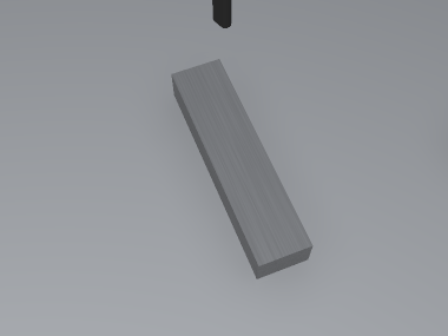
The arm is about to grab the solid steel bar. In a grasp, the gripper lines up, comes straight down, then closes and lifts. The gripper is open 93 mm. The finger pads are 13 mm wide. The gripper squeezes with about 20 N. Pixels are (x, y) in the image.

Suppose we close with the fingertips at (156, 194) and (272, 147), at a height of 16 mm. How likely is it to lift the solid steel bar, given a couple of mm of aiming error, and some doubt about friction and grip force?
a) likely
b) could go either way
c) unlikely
a
